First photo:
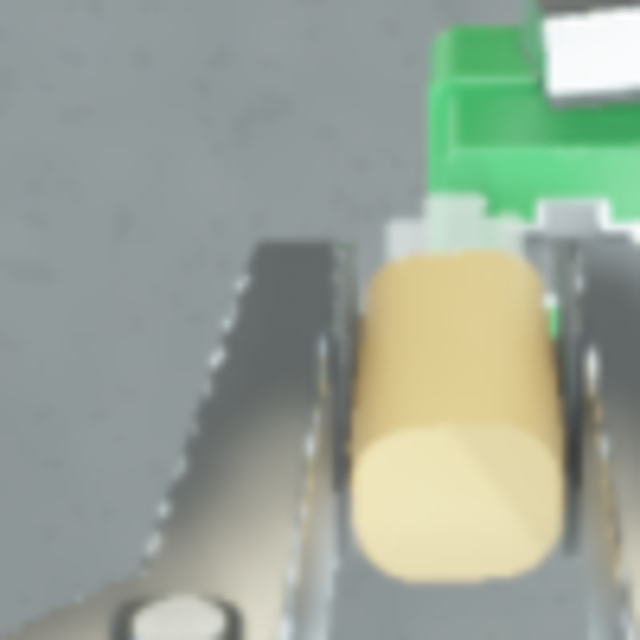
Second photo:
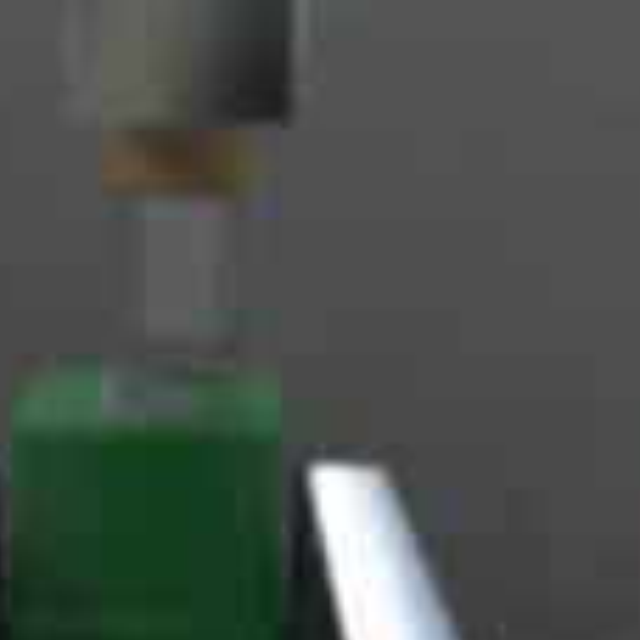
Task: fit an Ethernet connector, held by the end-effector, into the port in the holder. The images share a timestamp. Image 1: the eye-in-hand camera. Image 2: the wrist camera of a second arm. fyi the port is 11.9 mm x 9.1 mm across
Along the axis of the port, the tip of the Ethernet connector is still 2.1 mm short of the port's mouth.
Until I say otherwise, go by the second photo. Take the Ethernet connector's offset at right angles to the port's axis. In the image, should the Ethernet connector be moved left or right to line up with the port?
Left
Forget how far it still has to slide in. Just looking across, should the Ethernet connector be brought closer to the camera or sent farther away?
closer
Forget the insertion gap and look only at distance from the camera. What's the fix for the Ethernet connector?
Move it toward the camera.
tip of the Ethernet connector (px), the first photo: (456, 252)
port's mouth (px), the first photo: (571, 263)
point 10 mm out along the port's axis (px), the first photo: (577, 308)
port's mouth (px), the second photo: (151, 397)
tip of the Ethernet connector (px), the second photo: (179, 350)
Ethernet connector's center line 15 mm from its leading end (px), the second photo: (181, 185)
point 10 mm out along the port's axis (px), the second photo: (151, 283)
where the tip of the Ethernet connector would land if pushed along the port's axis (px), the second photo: (179, 372)
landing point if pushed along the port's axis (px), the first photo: (456, 243)
